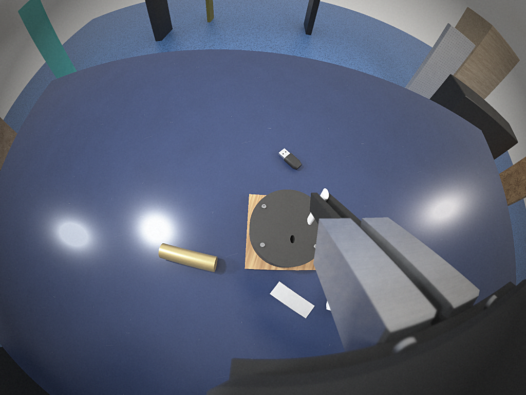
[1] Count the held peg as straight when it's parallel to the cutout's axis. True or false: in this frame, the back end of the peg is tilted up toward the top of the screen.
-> True

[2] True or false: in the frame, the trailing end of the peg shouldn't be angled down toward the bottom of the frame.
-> False

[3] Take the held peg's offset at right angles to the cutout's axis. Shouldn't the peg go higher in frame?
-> No

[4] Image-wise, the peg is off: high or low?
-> High

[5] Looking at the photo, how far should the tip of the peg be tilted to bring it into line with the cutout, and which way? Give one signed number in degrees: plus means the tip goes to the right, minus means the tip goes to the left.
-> -4°

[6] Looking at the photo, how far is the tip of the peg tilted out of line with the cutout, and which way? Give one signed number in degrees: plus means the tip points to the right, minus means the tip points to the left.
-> 4°

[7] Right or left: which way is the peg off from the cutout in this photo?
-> It's off to the right.

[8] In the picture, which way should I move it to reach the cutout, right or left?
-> left

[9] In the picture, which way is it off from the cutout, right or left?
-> right
